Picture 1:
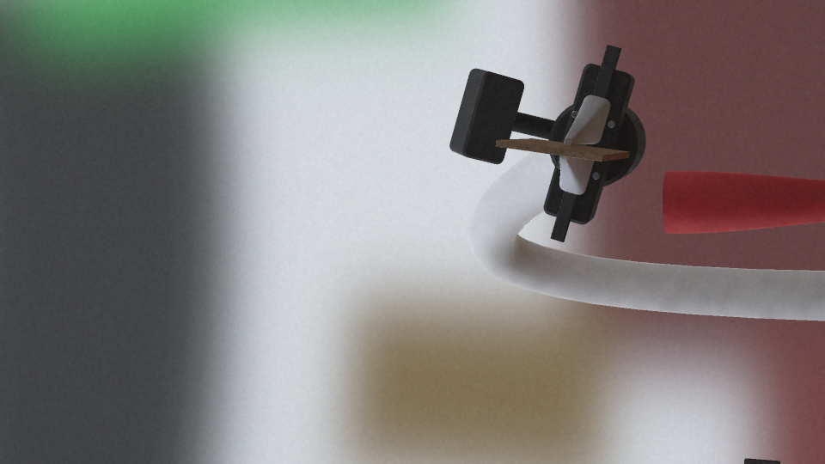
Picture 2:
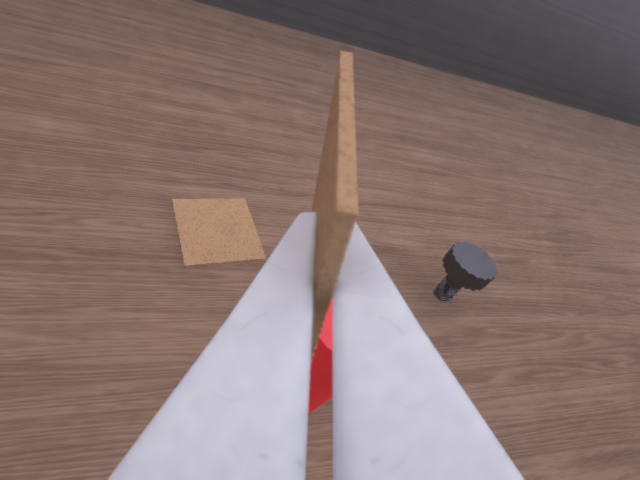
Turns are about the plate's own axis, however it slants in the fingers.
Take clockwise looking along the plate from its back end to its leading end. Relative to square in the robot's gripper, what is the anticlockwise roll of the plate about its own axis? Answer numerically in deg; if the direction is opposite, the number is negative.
-8
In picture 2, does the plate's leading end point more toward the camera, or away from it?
away
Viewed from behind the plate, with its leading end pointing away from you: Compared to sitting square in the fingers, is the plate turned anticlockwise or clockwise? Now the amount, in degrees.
clockwise, 8 deg
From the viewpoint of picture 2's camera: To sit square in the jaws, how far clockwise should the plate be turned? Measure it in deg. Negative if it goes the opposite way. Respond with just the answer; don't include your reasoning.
-8
